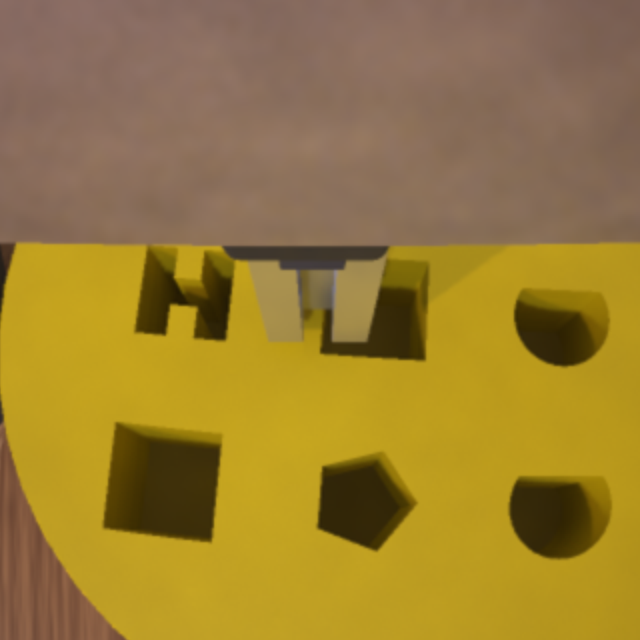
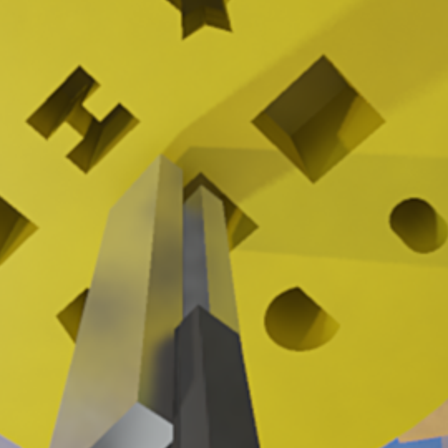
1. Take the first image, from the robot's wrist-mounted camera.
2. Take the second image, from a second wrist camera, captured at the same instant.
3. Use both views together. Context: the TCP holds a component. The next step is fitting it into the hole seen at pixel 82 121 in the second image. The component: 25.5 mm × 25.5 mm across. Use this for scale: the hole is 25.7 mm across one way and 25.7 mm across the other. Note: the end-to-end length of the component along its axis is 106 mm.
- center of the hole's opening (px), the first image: (185, 292)
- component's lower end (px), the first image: (317, 295)
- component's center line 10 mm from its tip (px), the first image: (317, 284)
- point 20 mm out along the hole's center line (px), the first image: (173, 269)
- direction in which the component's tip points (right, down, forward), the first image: [0.00, 0.41, 0.91]
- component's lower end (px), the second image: (165, 205)
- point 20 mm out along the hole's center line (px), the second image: (72, 142)
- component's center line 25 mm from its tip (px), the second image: (163, 243)
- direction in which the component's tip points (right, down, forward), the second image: [-0.02, -0.35, 0.94]
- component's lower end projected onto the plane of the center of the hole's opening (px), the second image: (166, 196)
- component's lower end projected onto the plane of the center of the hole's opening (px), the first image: (317, 302)
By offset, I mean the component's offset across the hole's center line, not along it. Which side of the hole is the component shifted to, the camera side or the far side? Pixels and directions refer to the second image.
The far side, 19 mm.
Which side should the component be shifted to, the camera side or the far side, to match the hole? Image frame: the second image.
The camera side, 19 mm.
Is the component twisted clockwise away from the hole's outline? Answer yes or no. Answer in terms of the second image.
No
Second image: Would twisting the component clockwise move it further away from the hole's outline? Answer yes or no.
No
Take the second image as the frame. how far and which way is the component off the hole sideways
32 mm right
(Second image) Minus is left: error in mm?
32 mm
